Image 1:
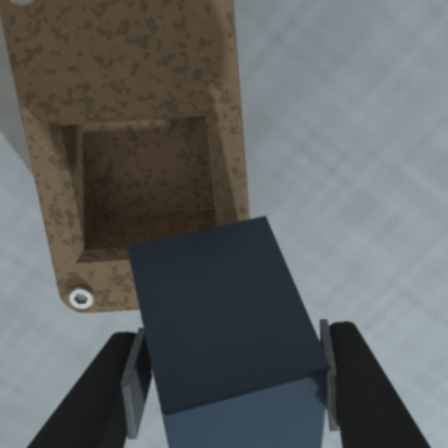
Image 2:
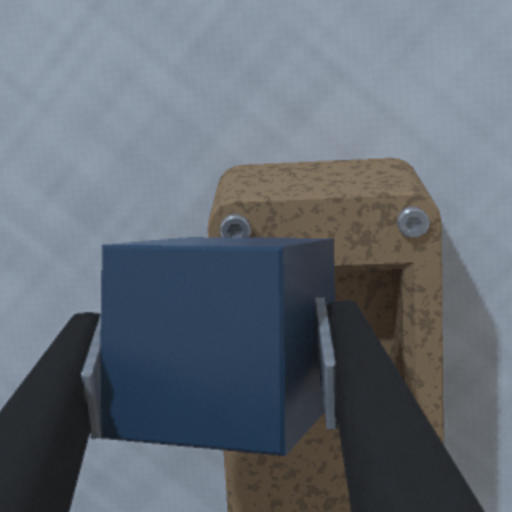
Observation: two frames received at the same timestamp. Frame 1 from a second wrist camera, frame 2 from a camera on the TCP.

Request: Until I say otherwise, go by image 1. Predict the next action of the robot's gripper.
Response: Tilt the held block's rear end 18° to the left and 14° toward the viewer, pivoting on its leading end. Shift the held block 15.3 mm to the left and 9.9 mm toward the viewer. Then slide it straight in.
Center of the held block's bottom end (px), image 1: (201, 274)
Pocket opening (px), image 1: (141, 190)
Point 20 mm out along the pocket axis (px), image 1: (127, 236)
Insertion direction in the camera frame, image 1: [-0.01, -0.41, 0.91]
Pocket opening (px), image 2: (327, 347)
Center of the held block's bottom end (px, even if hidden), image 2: (260, 314)
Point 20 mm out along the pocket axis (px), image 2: (334, 402)
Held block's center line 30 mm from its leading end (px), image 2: (201, 339)
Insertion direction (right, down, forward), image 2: [0.06, -0.21, 0.98]
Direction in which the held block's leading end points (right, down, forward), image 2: [0.32, 0.10, 0.94]
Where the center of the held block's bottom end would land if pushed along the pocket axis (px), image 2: (262, 284)
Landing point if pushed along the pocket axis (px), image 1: (204, 241)
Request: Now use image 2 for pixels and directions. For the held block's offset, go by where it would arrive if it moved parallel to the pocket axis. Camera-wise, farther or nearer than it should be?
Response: Nearer
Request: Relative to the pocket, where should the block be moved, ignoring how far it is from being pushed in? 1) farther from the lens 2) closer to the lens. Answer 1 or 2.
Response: 1
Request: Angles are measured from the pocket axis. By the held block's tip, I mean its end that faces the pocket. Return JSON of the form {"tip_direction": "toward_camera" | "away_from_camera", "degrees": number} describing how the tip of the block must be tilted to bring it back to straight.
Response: {"tip_direction": "toward_camera", "degrees": 18}
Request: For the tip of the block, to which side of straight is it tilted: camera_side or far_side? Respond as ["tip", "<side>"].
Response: ["tip", "far_side"]
